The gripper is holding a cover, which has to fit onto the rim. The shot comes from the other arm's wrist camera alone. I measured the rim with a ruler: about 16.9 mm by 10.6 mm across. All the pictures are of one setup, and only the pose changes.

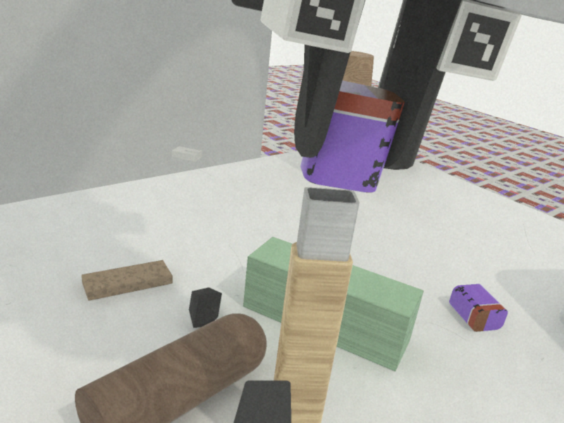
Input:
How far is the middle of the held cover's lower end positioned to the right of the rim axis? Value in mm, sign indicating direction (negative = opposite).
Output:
1
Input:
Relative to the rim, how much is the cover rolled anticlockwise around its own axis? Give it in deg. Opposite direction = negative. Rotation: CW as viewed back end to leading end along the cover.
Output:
1
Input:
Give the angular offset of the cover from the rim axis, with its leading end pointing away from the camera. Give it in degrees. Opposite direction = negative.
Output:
-1
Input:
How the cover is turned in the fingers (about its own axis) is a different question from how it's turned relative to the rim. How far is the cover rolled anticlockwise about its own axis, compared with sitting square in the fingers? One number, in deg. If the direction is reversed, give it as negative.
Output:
-8
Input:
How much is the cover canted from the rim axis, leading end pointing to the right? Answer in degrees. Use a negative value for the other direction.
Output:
-6
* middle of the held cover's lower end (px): (337, 178)
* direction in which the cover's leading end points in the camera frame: [-0.21, 0.88, 0.43]

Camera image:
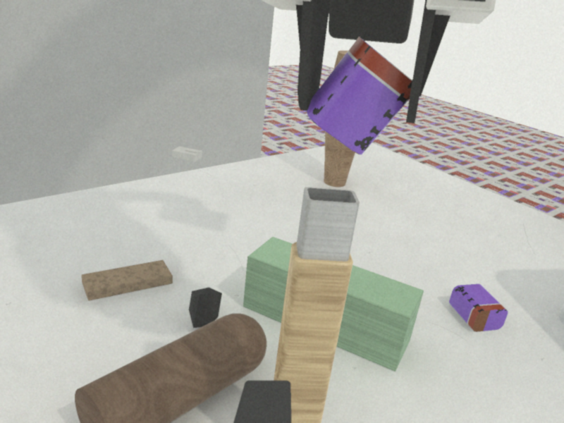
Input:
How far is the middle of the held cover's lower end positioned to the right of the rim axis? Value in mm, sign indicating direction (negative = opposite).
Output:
-3
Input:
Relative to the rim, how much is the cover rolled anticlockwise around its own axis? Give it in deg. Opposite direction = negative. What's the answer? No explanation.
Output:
-1
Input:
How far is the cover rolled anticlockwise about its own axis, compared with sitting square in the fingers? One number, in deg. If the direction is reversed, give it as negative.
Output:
21
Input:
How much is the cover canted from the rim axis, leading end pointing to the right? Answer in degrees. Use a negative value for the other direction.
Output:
-30
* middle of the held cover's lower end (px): (333, 130)
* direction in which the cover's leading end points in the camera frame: [-0.59, 0.72, 0.36]

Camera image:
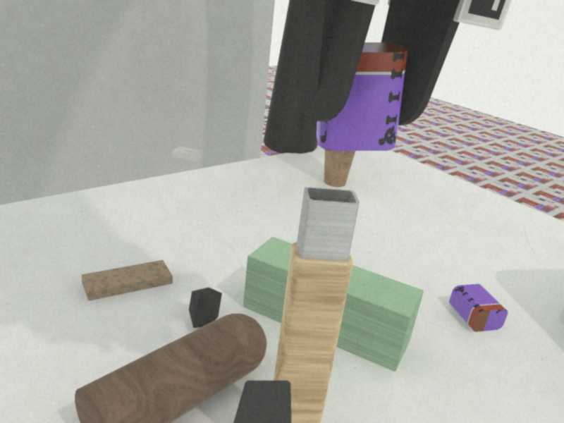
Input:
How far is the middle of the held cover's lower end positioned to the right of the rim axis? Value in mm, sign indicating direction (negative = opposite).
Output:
4
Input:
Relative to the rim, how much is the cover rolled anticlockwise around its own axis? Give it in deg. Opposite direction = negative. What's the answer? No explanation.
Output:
-2
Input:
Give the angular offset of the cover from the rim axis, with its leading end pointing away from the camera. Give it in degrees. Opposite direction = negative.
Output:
2
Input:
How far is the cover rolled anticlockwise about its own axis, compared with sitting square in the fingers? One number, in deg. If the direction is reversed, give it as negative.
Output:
-27
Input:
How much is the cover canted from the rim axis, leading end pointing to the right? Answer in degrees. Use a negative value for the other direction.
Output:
5
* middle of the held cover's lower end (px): (354, 141)
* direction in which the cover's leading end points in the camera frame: [-0.01, 0.89, 0.46]

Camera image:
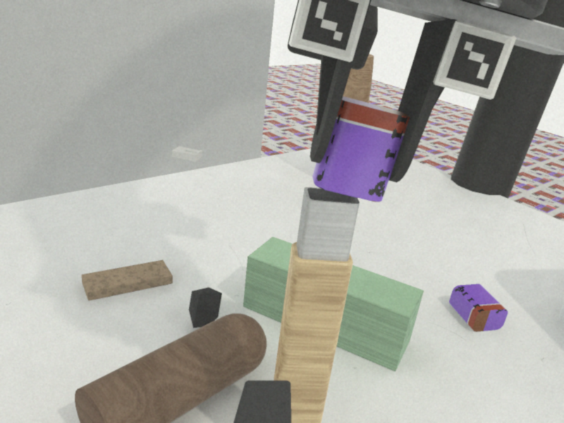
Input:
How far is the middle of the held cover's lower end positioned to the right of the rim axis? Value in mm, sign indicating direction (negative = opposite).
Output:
4
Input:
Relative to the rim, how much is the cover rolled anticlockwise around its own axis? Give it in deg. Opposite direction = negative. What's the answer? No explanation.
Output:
-5
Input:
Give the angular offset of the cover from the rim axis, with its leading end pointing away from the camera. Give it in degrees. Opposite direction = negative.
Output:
-8
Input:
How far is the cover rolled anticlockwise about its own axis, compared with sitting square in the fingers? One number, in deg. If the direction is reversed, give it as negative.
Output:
0
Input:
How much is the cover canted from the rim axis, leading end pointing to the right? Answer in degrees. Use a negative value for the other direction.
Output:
-7
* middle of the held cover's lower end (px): (346, 188)
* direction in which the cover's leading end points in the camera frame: [-0.25, 0.92, 0.31]

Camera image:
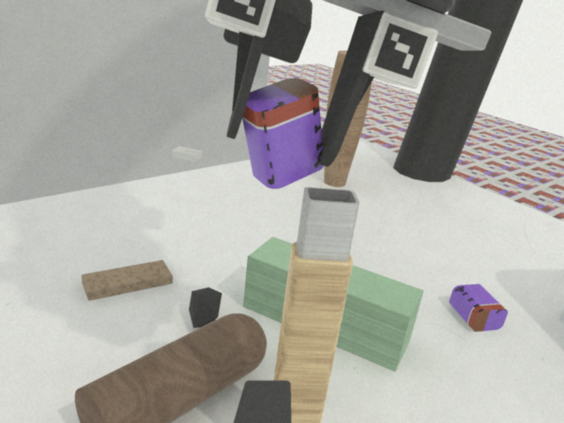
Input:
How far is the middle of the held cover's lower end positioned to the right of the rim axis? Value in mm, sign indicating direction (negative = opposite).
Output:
-15
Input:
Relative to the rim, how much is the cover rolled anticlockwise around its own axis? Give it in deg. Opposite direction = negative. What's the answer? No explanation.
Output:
29
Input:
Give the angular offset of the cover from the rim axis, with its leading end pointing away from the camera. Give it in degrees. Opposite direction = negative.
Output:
12
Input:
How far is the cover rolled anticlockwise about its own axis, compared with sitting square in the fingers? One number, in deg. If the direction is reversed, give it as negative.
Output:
33
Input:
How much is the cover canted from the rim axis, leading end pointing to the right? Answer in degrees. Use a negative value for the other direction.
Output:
12
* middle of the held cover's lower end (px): (288, 169)
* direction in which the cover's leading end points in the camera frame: [0.12, 0.79, 0.60]

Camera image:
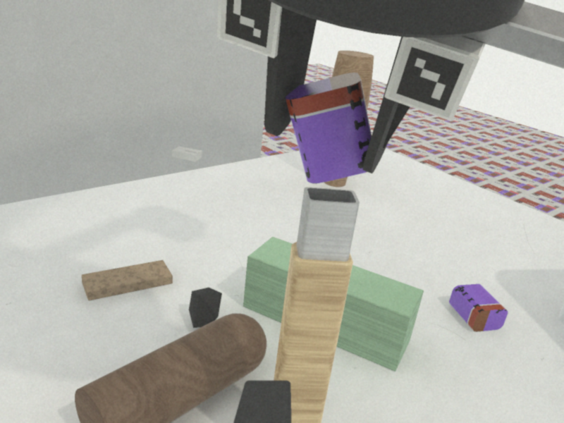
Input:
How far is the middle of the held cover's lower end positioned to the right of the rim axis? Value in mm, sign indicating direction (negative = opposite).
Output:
2
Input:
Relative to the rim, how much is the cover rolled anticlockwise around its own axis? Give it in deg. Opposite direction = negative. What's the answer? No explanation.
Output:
-6
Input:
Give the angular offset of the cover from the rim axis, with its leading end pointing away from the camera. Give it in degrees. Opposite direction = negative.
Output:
4
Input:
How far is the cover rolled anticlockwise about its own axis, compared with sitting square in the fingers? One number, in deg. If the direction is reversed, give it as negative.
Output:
23
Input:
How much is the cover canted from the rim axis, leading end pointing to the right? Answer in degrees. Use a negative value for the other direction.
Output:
20
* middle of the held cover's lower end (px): (340, 168)
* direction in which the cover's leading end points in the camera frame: [0.25, 0.87, 0.43]

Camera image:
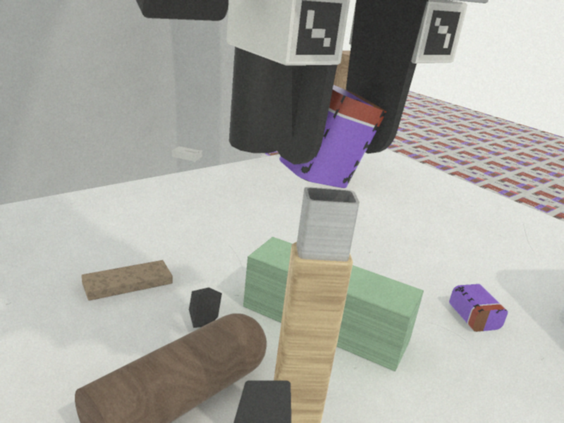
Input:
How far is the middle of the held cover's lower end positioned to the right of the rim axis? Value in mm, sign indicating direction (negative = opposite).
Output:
-7
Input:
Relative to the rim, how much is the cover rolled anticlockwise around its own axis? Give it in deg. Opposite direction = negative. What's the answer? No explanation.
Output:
31
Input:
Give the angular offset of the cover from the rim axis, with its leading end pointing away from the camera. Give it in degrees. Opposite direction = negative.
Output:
-7
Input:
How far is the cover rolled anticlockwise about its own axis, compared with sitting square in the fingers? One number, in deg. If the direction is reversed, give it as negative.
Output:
-1
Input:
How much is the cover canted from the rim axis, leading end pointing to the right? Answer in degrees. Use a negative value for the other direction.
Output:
-17
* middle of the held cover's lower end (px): (313, 173)
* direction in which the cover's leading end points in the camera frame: [-0.41, 0.85, 0.33]

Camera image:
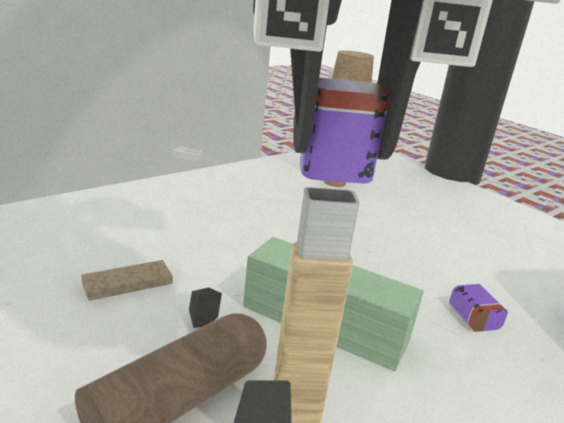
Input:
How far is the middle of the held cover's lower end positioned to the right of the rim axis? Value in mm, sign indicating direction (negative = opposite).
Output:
0
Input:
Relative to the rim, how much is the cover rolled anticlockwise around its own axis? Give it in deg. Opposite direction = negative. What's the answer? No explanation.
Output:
0
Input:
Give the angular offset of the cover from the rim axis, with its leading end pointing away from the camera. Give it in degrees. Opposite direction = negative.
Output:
0
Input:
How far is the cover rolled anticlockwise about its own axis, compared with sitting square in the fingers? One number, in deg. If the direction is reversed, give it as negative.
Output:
0
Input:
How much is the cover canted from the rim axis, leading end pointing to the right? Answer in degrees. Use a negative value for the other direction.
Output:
0
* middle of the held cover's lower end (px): (335, 172)
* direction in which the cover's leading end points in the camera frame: [-0.11, 0.89, 0.44]
